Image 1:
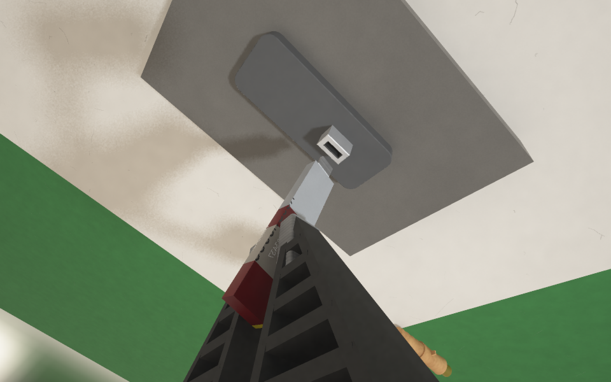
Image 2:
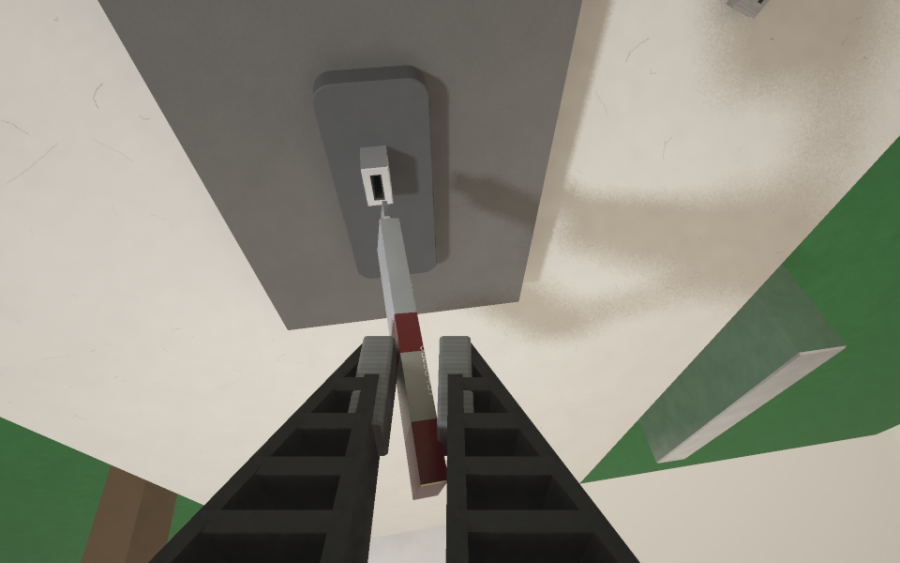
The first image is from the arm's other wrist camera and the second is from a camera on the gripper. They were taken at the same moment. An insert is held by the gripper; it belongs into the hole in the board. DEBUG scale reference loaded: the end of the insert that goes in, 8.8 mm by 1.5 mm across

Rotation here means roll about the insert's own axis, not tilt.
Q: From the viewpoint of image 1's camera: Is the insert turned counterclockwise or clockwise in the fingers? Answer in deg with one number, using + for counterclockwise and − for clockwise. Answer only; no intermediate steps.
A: -10
